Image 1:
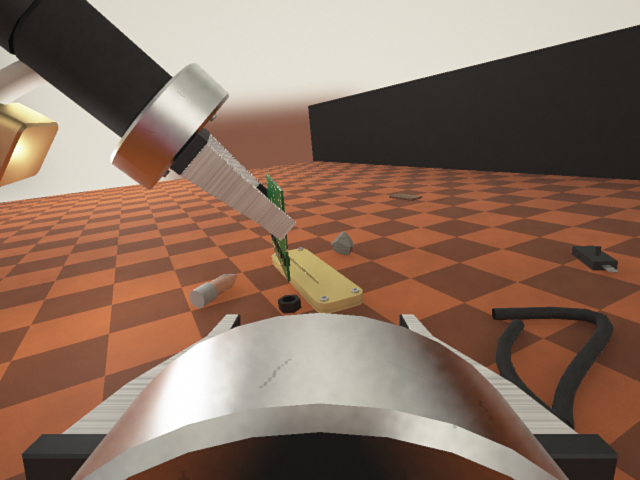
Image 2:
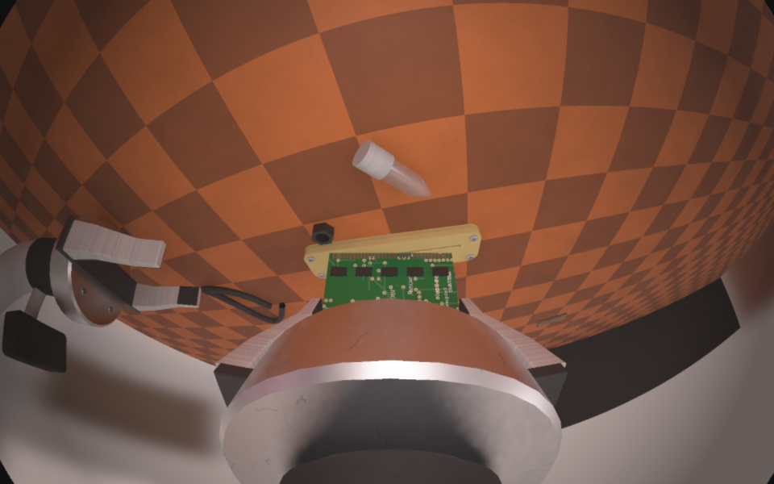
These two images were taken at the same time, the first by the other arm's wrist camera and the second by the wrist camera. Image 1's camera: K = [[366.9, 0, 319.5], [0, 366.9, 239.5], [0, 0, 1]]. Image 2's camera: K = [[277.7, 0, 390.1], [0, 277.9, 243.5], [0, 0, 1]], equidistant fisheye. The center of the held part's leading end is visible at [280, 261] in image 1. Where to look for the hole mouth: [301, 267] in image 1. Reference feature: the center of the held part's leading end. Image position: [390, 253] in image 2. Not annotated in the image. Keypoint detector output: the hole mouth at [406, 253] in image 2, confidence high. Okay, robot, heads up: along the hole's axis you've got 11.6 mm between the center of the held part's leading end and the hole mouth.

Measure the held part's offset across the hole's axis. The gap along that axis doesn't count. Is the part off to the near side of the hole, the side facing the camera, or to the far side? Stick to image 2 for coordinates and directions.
near

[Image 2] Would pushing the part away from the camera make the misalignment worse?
No

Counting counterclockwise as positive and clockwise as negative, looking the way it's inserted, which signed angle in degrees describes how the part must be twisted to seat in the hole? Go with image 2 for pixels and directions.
7.6°

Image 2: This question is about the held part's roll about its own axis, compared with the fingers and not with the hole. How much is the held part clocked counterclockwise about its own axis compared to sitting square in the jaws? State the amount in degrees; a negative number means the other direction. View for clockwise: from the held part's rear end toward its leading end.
0.0

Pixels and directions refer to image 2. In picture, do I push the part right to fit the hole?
Yes

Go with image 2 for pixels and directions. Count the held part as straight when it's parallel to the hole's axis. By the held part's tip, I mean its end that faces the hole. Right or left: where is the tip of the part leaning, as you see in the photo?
right

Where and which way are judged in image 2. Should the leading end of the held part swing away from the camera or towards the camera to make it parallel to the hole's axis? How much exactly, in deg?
away, 1.5°

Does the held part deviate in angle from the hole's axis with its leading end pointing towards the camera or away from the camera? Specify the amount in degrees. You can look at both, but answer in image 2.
towards, 1.5°
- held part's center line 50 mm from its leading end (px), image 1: [274, 195]
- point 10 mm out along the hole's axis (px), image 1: [300, 255]
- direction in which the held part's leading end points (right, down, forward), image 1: [0.05, 0.94, 0.33]
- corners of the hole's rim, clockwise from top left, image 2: [354, 258], [458, 245], [458, 247], [354, 260]
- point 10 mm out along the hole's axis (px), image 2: [407, 266]
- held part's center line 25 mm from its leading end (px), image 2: [390, 293]
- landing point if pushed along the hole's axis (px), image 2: [389, 237]
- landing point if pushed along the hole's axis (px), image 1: [282, 276]

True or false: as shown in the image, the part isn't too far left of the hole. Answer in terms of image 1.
False

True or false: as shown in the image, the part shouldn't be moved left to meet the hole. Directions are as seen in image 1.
True
